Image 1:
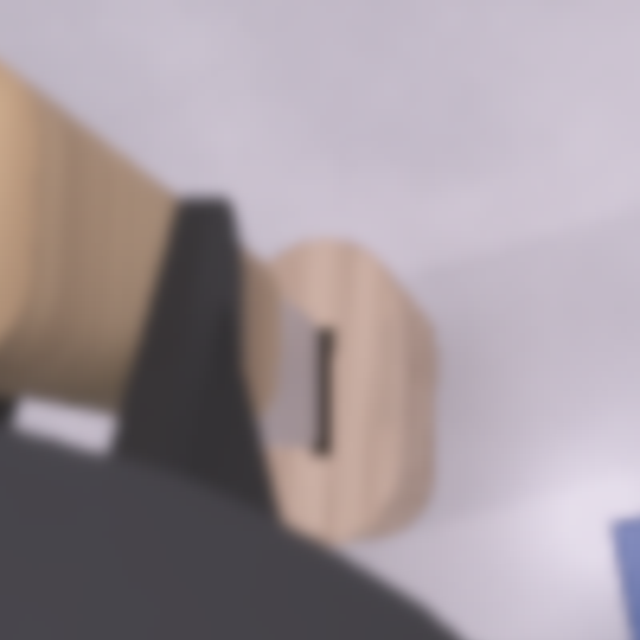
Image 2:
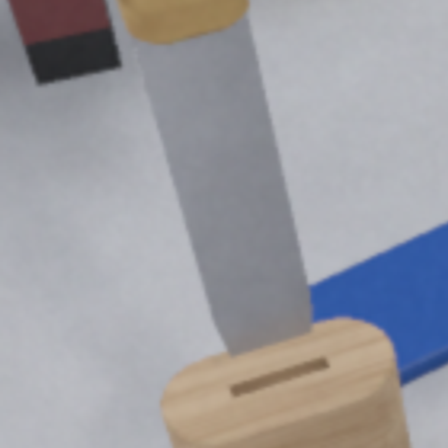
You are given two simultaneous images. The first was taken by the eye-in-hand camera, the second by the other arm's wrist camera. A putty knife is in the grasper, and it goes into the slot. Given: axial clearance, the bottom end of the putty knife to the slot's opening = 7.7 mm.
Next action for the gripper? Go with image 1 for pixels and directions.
It's lined up and straight, so slide it straight in.
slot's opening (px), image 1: (322, 391)
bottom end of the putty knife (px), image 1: (312, 387)
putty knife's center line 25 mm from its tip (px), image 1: (277, 371)
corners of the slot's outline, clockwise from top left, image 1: (312, 326), (335, 326), (331, 457), (309, 456)
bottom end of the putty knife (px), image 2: (270, 343)
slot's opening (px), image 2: (279, 376)
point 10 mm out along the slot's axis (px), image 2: (268, 332)
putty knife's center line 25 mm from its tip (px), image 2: (239, 222)
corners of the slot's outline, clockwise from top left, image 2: (228, 386), (325, 355), (330, 367), (233, 398)
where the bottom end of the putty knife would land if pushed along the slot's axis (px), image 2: (279, 376)
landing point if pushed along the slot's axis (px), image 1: (322, 391)
